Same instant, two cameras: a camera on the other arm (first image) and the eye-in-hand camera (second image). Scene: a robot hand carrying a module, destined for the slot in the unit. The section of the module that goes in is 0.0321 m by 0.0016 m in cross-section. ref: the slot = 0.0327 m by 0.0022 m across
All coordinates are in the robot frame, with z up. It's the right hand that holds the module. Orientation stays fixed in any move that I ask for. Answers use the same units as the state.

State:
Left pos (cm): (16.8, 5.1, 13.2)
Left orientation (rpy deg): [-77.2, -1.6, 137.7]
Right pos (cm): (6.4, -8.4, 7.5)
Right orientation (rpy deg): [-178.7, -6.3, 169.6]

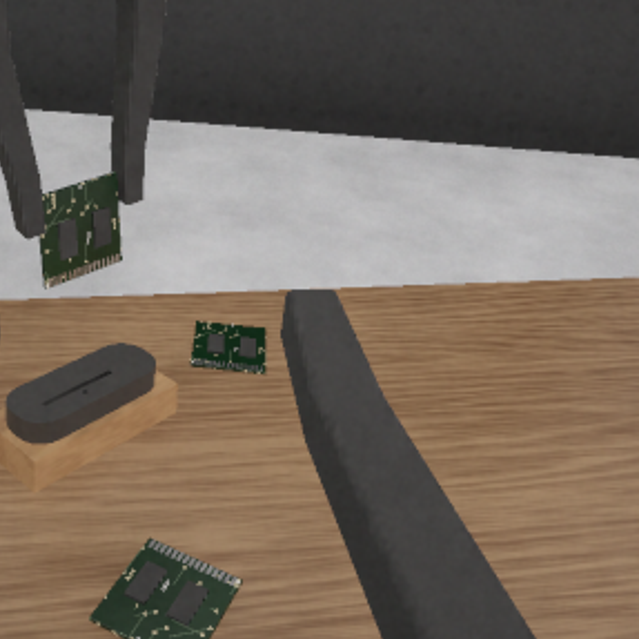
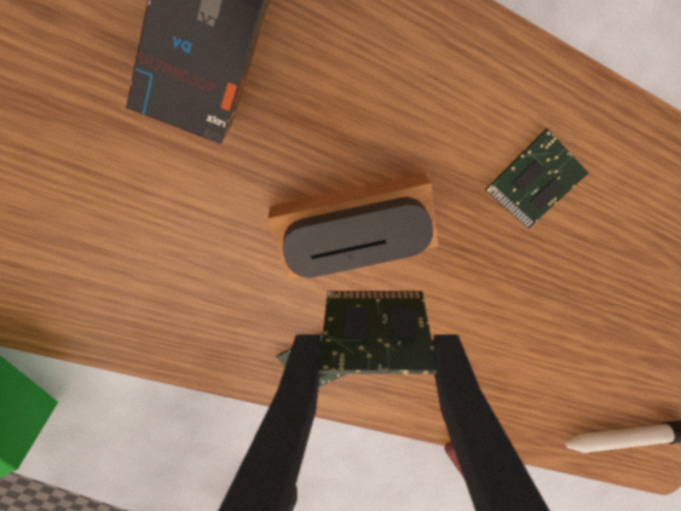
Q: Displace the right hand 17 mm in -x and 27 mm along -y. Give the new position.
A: (4.7, -11.1, 7.5)
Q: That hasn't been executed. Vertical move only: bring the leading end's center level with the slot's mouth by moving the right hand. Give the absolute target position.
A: (6.4, -8.4, 3.3)
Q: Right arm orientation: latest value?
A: [-178.7, -6.3, 169.6]
